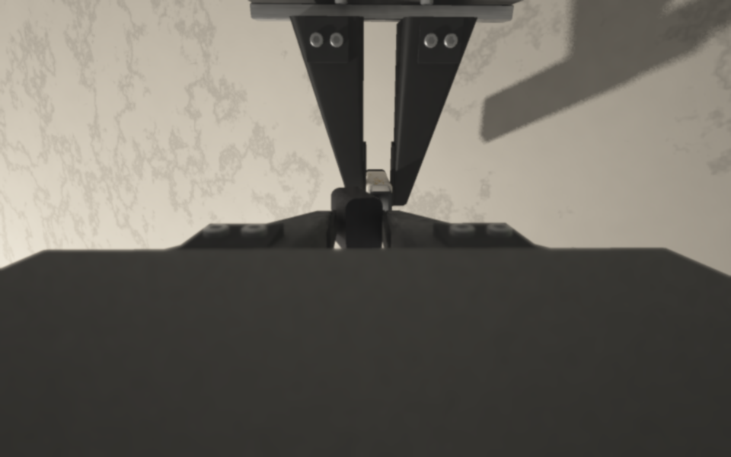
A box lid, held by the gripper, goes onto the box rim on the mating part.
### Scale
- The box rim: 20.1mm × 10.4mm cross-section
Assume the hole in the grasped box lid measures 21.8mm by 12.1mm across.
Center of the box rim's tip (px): (380, 212)
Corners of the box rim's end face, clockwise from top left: (369, 191), (392, 191), (391, 233), (369, 233)
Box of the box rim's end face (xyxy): [369, 191, 392, 233]
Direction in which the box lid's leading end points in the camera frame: [-0.31, -0.27, 0.91]

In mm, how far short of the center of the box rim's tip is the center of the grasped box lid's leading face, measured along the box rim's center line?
Unclear when looking along the axis: roughly 0 to 11 mm. A side view would help.
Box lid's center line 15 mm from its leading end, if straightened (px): (346, 223)
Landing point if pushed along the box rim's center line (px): (347, 212)

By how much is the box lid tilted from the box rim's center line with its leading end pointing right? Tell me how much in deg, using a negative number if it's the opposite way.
-17

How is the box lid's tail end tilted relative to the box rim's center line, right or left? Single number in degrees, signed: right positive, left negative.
17

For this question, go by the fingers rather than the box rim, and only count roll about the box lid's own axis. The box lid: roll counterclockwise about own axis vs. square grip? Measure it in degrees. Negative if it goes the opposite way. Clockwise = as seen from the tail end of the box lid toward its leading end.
0
